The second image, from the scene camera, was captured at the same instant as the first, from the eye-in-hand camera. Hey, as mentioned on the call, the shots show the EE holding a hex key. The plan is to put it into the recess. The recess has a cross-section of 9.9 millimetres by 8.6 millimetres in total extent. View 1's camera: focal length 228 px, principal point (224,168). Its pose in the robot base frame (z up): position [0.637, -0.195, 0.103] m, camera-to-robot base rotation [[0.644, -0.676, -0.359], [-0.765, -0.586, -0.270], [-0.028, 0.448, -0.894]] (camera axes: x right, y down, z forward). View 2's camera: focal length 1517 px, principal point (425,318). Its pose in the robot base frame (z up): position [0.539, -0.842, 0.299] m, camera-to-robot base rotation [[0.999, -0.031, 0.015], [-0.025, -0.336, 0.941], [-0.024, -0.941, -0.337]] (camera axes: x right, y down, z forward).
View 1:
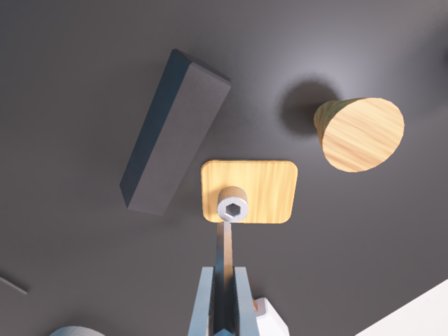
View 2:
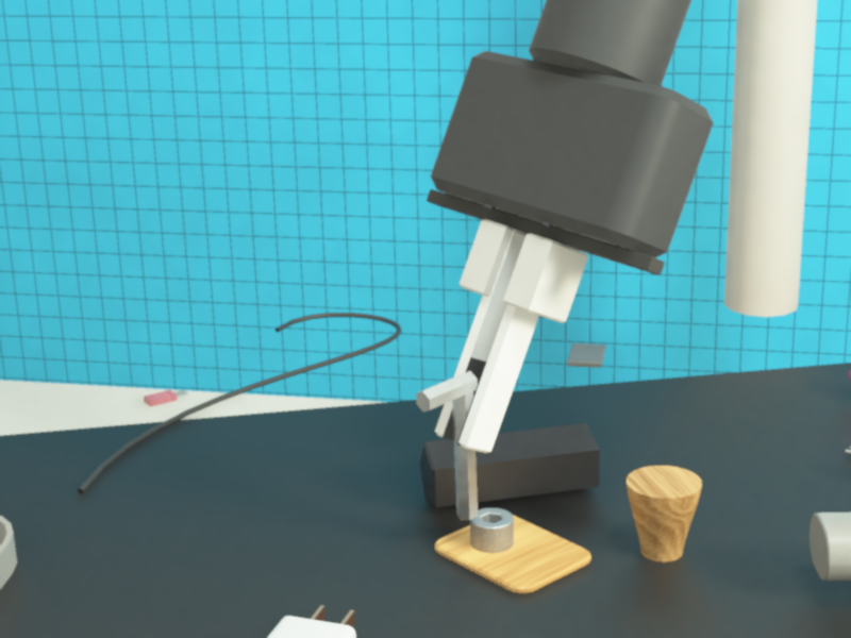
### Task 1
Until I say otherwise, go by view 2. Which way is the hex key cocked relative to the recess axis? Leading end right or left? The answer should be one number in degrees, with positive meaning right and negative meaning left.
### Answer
+1.1
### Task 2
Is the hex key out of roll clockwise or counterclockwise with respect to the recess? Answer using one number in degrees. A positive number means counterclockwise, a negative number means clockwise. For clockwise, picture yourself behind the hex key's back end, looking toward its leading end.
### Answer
0.0
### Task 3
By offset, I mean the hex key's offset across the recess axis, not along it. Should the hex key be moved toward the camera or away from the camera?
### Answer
away from the camera
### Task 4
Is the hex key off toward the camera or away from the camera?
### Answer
toward the camera
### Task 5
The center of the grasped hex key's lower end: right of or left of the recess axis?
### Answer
Left
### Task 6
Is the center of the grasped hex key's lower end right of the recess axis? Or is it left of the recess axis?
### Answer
Left
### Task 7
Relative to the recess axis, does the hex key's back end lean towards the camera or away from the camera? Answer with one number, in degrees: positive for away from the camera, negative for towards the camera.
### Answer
-3.2
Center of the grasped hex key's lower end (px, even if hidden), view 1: (224,226)
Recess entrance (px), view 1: (232,210)
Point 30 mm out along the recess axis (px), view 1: (233,249)
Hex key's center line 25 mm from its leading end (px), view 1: (224,261)
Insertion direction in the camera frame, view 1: [0.03, -0.45, 0.89]
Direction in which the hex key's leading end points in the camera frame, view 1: [0.00, -0.49, 0.87]
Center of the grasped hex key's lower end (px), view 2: (467,515)
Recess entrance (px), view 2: (491,517)
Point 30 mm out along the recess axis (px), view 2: (491,454)
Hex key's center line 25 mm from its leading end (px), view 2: (465,464)
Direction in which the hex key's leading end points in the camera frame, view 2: [0.04, 0.92, 0.39]
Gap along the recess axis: 2.5 mm
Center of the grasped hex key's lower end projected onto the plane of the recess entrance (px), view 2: (467,520)
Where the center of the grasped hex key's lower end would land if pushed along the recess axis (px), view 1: (224,223)
